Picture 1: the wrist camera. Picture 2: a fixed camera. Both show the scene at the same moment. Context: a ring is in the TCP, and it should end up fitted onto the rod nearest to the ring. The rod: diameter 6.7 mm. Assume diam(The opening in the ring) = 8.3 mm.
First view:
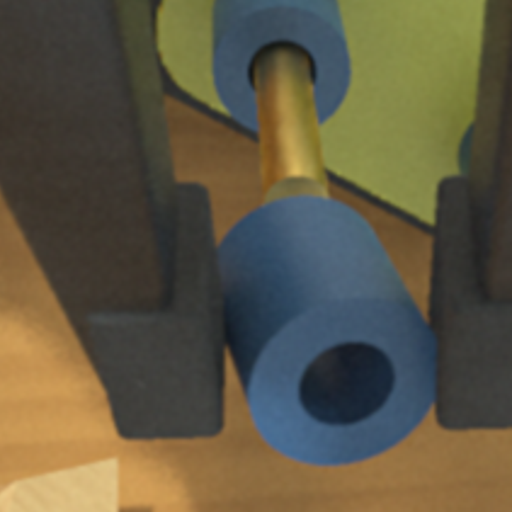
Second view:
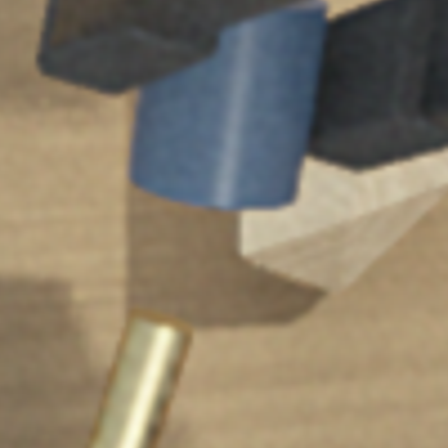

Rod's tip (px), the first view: (296, 205)
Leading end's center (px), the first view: (295, 274)
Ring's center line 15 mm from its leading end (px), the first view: (335, 359)
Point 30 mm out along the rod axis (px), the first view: (315, 372)
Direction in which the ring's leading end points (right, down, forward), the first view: [-0.27, -0.52, 0.81]
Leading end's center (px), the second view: (212, 188)
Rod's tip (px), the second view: (162, 320)
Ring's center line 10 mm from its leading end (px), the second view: (227, 85)
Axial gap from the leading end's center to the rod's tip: 13.7 mm
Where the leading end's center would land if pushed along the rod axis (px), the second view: (169, 321)
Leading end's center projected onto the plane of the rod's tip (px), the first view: (288, 206)

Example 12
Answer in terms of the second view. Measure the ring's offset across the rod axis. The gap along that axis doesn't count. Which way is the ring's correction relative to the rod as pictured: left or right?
Left

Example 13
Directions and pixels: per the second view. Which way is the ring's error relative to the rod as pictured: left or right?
Right

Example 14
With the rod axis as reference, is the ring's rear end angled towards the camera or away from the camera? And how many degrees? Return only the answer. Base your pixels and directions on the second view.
Towards, 5°

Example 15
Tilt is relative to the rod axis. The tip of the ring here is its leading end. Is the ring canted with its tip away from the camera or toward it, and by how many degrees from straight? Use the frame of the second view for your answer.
Tip away from the camera, 5°

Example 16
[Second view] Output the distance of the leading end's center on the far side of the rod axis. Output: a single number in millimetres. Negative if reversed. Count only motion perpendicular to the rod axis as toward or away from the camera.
+0.4
